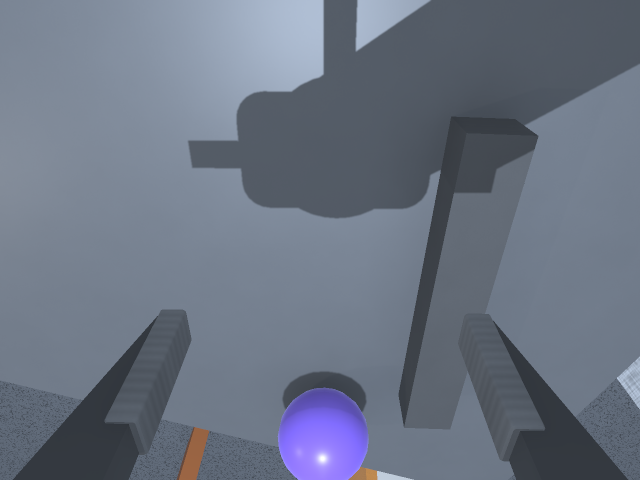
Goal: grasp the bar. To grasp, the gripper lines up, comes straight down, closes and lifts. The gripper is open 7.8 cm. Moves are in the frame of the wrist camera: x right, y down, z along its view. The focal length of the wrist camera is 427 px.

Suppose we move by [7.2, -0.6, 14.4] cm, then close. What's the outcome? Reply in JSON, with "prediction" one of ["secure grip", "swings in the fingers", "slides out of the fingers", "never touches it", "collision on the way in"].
{"prediction": "secure grip"}

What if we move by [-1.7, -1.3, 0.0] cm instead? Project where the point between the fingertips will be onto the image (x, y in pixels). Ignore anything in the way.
[264, 282]

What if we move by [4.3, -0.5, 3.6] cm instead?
[437, 294]
